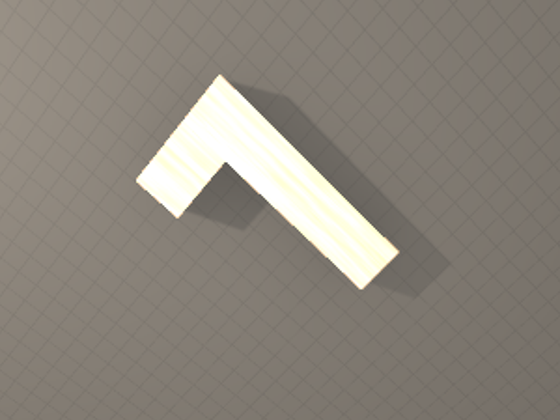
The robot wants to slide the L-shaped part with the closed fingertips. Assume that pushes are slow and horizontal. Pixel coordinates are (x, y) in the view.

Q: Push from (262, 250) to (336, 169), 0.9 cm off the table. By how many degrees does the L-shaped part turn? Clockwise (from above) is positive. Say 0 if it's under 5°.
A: -41
